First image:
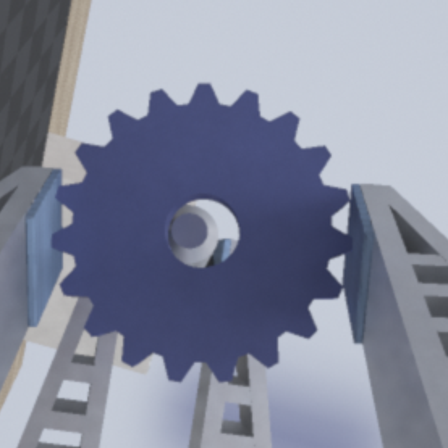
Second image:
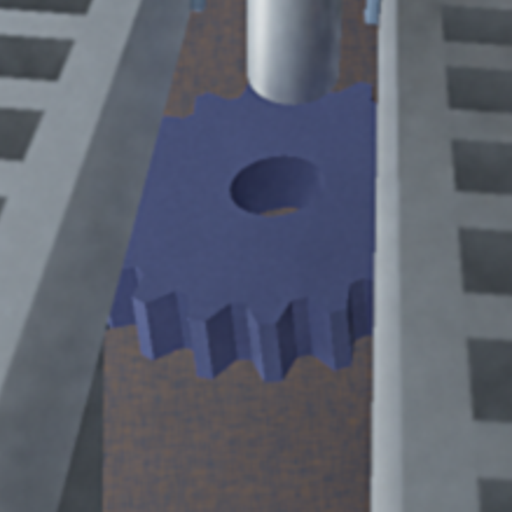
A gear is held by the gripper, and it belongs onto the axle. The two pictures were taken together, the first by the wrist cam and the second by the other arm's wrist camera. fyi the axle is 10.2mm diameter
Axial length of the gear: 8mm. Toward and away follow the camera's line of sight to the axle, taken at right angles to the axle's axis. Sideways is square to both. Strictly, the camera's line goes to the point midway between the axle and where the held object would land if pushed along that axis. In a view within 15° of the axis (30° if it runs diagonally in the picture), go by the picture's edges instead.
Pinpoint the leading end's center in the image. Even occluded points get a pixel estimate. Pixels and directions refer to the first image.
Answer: [203, 234]
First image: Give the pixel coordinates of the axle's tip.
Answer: [189, 230]
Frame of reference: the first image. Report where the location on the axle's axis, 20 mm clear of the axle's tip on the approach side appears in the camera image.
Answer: [204, 196]
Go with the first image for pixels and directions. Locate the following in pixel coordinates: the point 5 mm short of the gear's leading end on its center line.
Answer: [202, 231]
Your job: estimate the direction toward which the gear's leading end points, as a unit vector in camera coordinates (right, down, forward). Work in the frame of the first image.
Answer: [-0.01, 0.14, 0.99]
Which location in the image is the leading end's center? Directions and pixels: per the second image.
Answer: [276, 185]
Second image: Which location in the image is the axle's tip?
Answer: [293, 84]
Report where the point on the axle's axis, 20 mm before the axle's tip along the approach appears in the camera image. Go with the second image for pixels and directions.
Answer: [289, 206]
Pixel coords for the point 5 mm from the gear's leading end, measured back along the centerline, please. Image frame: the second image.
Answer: [280, 220]
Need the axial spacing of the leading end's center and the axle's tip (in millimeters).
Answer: 12.2
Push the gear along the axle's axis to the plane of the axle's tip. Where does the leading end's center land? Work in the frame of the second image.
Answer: [278, 107]
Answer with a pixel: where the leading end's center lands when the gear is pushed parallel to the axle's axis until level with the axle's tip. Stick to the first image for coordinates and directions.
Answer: [194, 253]
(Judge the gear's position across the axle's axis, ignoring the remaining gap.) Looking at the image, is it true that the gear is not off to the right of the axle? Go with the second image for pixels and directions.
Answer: Yes
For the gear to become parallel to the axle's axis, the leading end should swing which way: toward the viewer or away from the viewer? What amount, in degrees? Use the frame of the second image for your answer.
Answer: 11° toward
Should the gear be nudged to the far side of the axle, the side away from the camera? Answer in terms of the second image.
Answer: Yes
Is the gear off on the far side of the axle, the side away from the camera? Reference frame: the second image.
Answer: No
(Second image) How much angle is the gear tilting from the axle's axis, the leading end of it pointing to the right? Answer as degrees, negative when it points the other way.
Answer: -6
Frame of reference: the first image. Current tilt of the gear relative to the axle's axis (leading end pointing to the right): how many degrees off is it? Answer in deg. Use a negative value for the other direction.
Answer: 4
